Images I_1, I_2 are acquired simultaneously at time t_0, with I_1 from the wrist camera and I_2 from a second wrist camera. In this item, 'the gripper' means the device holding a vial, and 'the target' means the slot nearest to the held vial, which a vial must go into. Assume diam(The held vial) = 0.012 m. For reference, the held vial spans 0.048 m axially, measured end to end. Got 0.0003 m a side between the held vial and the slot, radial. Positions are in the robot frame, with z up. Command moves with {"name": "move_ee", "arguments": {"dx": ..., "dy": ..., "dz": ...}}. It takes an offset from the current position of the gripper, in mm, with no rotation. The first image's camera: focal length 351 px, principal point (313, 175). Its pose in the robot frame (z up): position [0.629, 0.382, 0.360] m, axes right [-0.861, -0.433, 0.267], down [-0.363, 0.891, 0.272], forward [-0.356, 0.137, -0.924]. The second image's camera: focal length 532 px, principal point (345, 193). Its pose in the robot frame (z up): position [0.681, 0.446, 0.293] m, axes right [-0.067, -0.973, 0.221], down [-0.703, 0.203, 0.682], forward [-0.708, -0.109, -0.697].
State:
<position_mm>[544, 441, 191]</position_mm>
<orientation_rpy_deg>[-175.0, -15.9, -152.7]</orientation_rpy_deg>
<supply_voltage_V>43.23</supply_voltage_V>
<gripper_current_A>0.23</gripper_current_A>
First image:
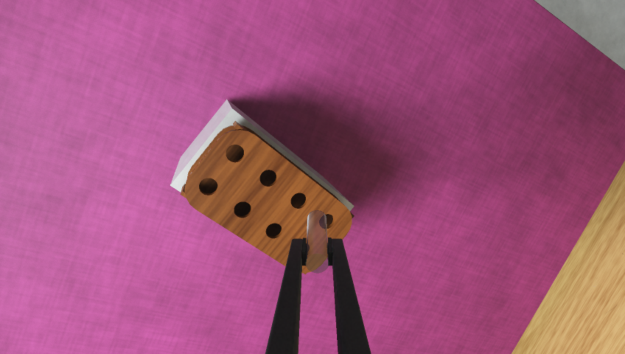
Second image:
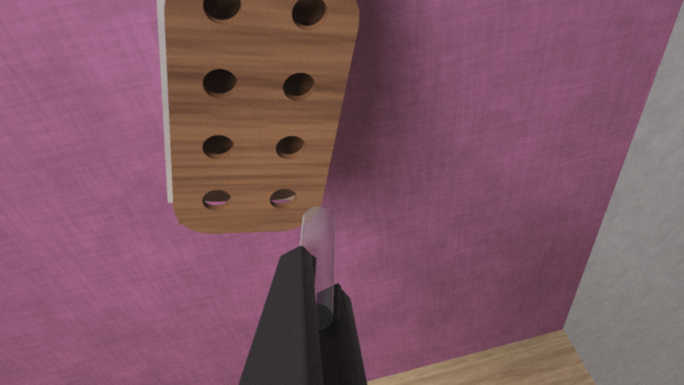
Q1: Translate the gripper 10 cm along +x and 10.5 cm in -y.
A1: {"name": "move_ee", "arguments": {"dx": 100, "dy": -105, "dz": 0}}
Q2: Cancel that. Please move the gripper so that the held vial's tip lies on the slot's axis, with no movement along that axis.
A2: {"name": "move_ee", "arguments": {"dx": 0, "dy": 4, "dz": 0}}
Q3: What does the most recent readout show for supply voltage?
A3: 43.23 V
